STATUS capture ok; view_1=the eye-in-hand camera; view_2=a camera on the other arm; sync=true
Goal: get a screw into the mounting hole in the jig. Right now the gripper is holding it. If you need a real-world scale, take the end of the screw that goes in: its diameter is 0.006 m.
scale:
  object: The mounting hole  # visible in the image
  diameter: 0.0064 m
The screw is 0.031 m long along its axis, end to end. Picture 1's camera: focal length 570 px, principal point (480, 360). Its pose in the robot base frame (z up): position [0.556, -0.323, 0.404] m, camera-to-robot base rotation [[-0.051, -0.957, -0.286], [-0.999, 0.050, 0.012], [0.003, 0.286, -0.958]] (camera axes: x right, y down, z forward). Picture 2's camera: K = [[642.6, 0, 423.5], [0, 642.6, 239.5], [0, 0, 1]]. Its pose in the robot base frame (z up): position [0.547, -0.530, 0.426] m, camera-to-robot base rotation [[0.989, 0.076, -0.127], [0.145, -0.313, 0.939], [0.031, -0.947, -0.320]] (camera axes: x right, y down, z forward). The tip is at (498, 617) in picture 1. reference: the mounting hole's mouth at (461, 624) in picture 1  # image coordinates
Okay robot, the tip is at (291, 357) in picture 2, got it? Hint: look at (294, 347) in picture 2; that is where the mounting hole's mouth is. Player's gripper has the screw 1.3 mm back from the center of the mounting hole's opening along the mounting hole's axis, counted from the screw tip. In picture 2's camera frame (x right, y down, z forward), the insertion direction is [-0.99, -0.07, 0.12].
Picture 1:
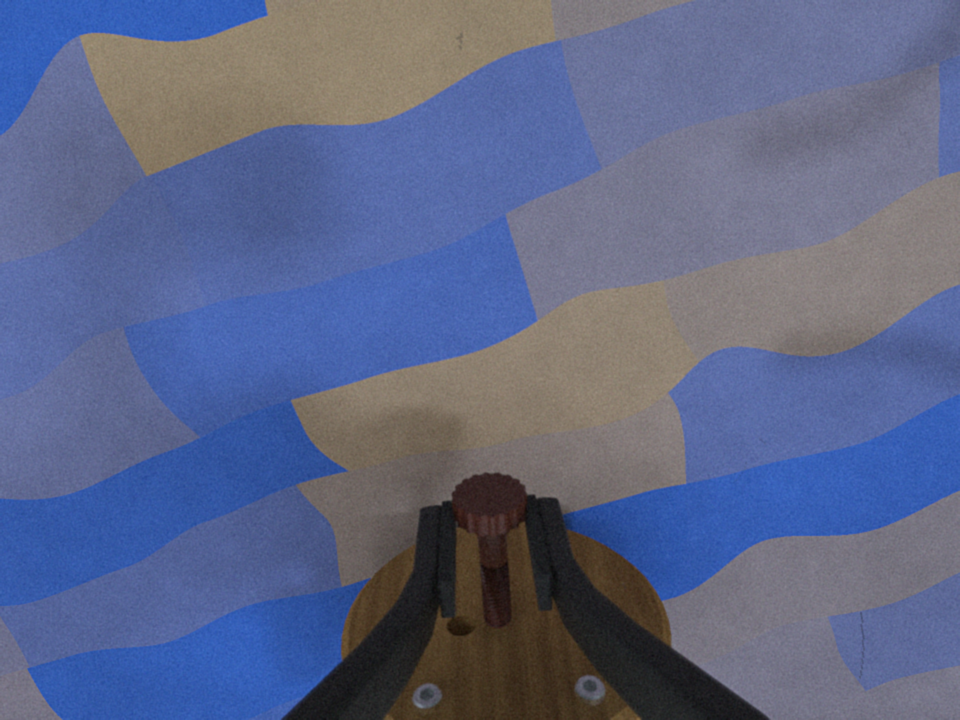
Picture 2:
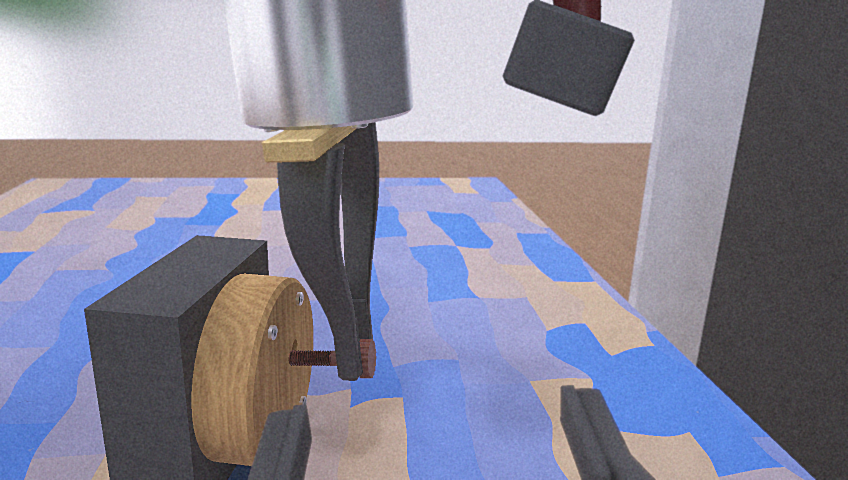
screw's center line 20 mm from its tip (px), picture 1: (492, 541)
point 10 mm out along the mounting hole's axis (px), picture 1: (457, 585)
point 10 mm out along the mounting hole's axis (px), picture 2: (319, 350)
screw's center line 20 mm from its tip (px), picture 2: (342, 358)
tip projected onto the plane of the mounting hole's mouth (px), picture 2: (287, 357)
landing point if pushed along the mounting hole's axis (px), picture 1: (498, 622)

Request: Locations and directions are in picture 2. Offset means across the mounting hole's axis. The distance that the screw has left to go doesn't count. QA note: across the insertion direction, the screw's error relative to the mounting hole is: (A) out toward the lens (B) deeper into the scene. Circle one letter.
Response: A

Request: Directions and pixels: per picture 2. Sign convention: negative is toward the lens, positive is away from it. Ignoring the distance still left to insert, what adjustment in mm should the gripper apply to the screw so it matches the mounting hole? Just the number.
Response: 6.8

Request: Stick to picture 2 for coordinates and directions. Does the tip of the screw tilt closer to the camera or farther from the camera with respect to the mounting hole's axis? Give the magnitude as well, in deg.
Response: 2° farther

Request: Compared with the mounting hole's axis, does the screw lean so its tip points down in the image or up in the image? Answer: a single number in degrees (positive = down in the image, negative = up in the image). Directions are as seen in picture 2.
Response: +5

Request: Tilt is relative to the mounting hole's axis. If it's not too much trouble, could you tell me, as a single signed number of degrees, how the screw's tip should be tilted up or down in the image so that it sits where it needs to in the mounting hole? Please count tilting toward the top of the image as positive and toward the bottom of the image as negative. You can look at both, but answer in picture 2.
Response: +5°

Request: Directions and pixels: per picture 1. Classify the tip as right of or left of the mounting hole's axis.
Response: right

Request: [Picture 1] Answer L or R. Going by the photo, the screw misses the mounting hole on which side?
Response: R
